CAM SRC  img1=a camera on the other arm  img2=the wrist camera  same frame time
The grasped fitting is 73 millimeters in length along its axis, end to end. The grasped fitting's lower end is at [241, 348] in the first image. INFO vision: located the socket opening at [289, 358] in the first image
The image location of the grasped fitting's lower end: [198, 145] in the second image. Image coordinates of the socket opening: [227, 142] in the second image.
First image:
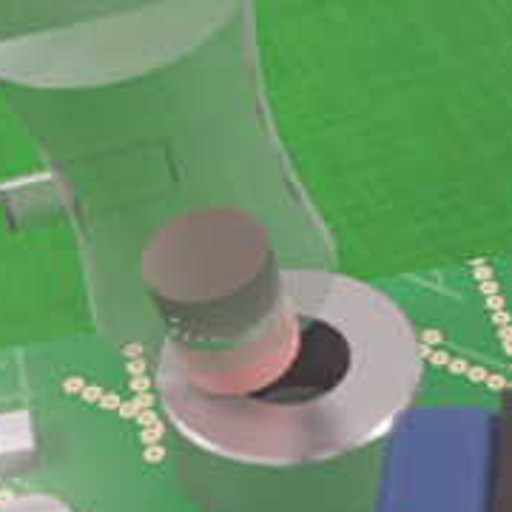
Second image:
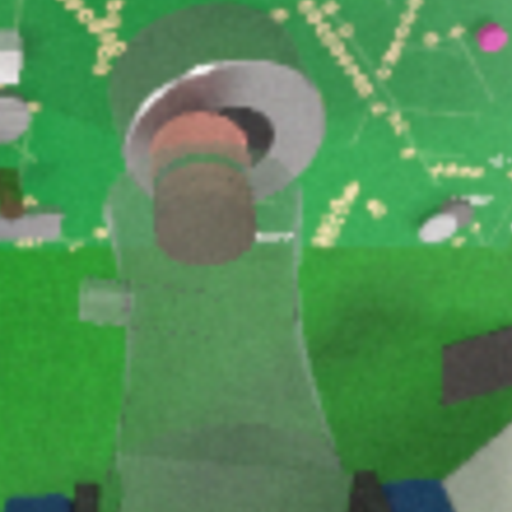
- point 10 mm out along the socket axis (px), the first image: [282, 278]
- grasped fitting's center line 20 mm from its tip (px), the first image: [181, 192]
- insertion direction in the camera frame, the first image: [-0.07, 0.71, 0.70]
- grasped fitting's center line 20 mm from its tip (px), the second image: [210, 290]
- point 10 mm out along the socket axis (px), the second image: [250, 207]
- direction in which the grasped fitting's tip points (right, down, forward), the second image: [0.00, -0.86, 0.51]
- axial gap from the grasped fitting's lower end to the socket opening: 1.5 mm
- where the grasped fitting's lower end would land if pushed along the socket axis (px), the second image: [195, 136]
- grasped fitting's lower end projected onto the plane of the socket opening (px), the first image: [242, 360]
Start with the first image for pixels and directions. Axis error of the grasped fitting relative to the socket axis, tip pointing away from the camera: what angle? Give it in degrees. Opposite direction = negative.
4
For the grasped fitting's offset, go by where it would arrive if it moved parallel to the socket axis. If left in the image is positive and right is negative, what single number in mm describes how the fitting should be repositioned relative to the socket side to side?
-4.0 mm
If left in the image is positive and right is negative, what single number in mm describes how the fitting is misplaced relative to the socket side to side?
+4.0 mm
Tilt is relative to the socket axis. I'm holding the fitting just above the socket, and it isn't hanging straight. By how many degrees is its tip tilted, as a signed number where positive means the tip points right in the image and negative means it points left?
9°
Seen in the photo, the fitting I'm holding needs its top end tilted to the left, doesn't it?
No
